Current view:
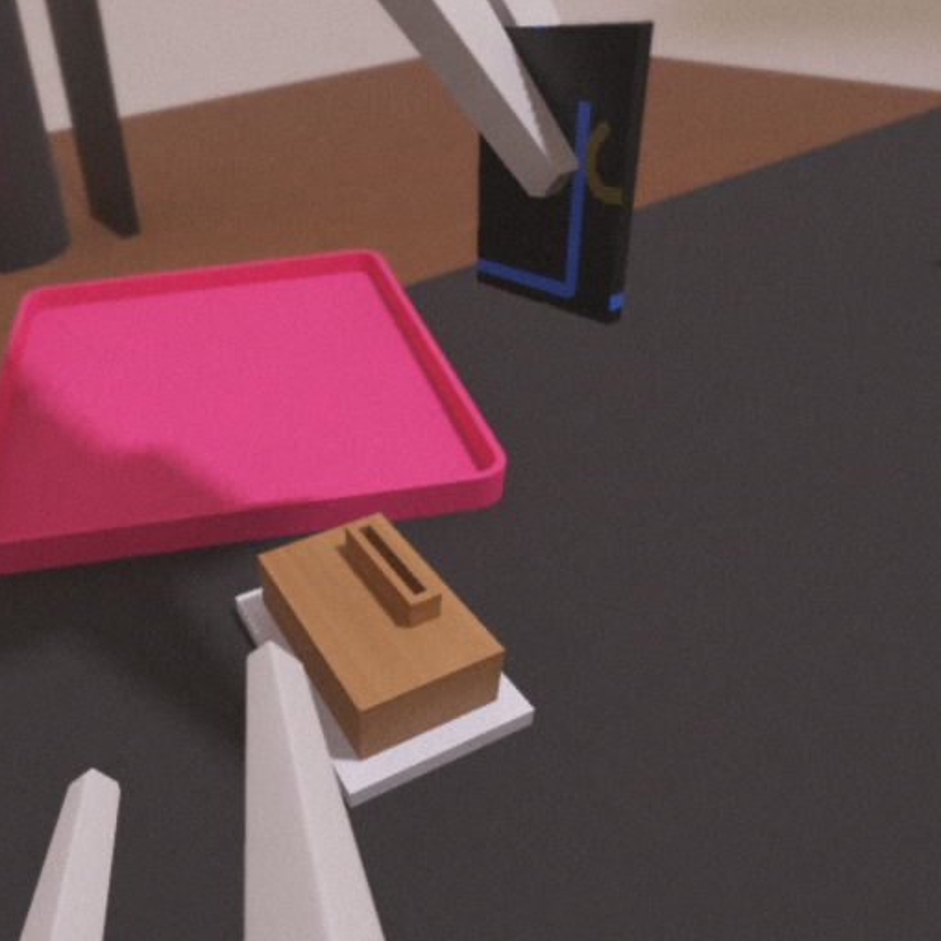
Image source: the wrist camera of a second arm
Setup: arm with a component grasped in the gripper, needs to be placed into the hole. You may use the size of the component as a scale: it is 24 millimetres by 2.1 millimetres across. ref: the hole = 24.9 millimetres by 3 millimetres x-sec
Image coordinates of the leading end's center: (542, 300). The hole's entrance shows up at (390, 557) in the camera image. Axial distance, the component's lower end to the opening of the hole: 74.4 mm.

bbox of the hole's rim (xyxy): [358, 524, 427, 594]
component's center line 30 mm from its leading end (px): (557, 45)
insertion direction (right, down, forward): [0.07, 0.80, 0.60]
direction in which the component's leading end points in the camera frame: [0.12, 0.84, 0.53]
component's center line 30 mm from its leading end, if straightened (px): (576, 46)
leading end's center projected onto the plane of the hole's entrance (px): (493, 668)
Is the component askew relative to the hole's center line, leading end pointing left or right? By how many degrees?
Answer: right, 3.4°
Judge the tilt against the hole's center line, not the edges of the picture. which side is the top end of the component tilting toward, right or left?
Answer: left
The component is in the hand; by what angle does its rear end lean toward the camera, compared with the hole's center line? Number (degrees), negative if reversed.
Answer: -4.5
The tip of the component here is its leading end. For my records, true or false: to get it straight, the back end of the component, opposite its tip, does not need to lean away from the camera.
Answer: True
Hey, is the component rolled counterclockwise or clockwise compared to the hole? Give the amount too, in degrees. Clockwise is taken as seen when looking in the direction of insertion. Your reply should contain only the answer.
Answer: counterclockwise, 4.8°
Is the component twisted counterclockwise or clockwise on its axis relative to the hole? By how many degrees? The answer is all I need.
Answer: counterclockwise, 4.8°
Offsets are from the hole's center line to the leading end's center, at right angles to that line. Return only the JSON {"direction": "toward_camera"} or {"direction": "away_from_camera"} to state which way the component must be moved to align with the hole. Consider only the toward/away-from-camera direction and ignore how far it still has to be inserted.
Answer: {"direction": "away_from_camera"}
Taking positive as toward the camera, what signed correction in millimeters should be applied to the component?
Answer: -28.8 mm
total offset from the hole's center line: 36.3 mm
